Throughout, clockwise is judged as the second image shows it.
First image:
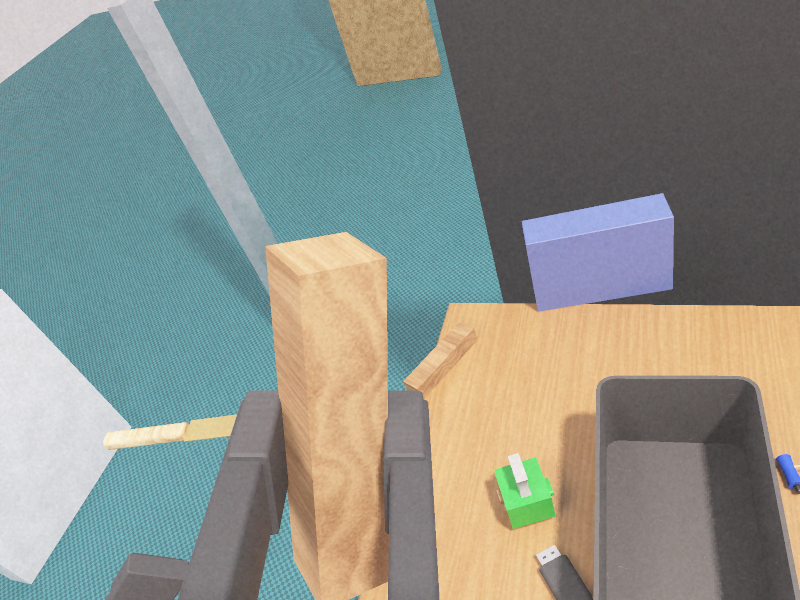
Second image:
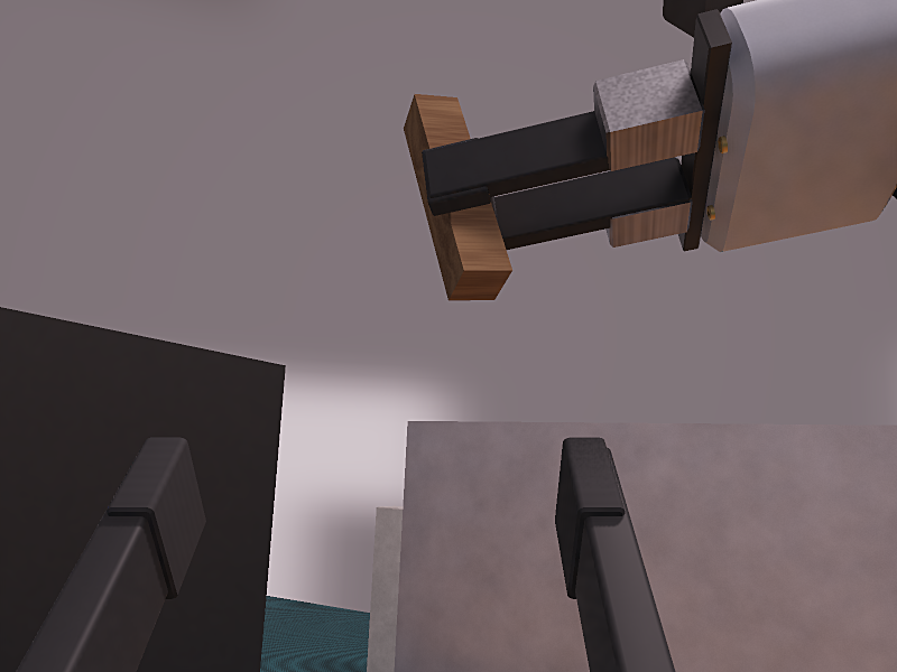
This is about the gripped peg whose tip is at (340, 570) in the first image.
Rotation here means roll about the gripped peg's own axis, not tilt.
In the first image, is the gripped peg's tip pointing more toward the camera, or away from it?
Away
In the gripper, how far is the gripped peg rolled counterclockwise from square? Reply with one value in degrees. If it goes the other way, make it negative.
-30
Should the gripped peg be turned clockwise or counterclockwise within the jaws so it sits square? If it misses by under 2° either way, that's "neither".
Counterclockwise
